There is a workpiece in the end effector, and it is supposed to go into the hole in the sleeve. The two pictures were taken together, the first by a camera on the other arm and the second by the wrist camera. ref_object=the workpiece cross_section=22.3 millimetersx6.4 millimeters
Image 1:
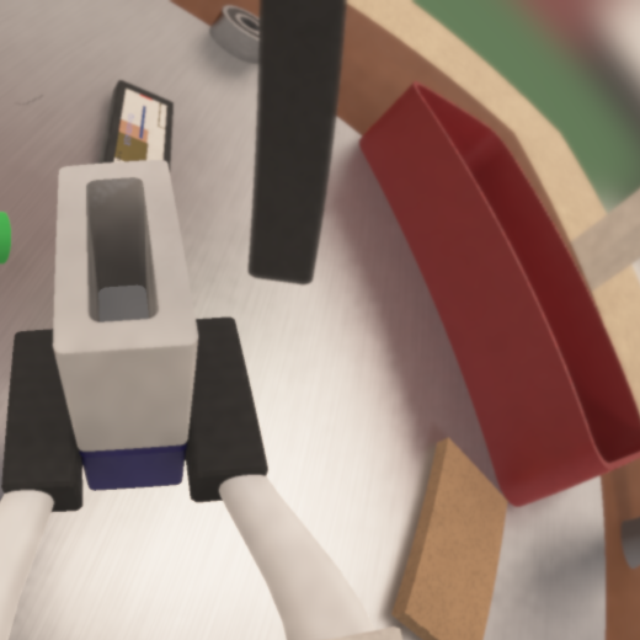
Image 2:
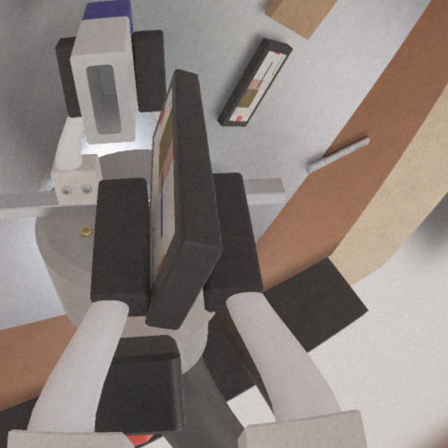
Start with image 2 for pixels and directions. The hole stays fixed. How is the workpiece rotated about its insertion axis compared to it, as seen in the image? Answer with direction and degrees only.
clockwise 19 degrees
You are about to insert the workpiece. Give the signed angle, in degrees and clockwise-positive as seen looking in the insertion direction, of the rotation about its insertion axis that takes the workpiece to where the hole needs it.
-19°
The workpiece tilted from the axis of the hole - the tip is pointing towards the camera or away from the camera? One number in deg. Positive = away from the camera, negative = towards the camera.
8
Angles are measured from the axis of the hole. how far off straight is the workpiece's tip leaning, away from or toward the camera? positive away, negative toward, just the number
+8°
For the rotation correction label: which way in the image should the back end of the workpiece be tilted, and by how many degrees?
Right, 2°
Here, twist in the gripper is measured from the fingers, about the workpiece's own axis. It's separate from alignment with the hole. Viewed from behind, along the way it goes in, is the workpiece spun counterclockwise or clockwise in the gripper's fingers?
clockwise
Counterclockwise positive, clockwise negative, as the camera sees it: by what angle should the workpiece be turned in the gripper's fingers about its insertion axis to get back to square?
19°
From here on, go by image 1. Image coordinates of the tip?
[286, 221]
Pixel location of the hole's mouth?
[118, 240]
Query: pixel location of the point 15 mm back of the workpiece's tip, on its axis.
[298, 93]
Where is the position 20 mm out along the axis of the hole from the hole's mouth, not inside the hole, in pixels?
[107, 81]
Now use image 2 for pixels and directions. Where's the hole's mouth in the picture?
[104, 101]
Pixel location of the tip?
[174, 107]
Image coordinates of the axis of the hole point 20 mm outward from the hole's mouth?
[98, 150]
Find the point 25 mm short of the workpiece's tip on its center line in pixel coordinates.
[176, 161]
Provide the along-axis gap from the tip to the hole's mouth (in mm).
2.9
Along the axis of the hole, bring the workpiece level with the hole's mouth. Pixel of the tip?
[174, 101]
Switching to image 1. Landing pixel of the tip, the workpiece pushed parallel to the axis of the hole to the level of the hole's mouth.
[282, 240]
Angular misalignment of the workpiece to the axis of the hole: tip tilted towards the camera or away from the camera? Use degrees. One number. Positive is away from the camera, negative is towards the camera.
-8
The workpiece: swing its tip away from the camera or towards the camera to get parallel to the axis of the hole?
Away
